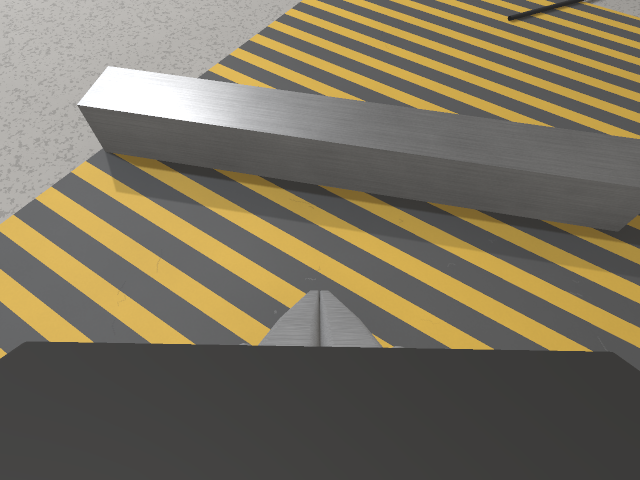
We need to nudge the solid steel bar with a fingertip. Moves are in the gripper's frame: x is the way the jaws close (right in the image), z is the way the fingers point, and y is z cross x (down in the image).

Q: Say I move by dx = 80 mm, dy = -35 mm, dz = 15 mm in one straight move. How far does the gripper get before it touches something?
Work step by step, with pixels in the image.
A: Path of the gripper's tip: (319, 307) to (532, 209)
Height above the table: 7 mm to 22 mm
Nothing is in the way.
Answer: All the way

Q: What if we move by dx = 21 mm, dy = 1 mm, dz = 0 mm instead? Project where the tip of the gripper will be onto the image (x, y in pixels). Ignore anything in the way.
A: (378, 310)
